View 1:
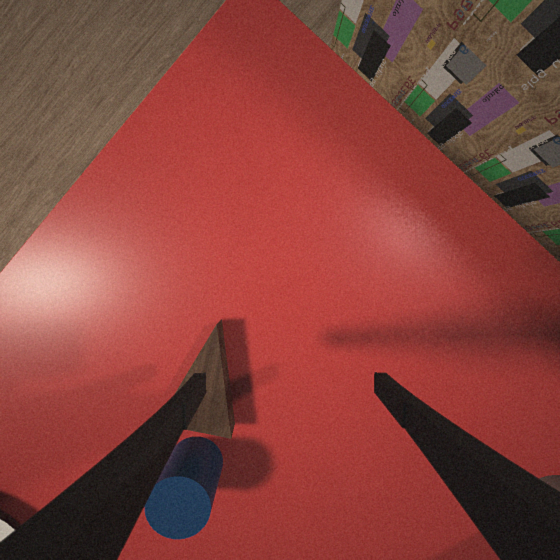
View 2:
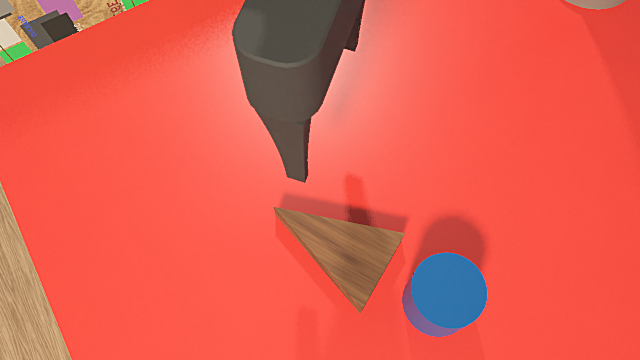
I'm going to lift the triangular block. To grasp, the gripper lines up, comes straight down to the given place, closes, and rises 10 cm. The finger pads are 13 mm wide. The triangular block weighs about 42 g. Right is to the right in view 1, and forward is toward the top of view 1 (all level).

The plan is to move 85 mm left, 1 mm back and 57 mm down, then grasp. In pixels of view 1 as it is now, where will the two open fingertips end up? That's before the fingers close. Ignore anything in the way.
[122, 352] and [246, 352]

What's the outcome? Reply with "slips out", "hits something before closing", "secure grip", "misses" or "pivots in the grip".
misses
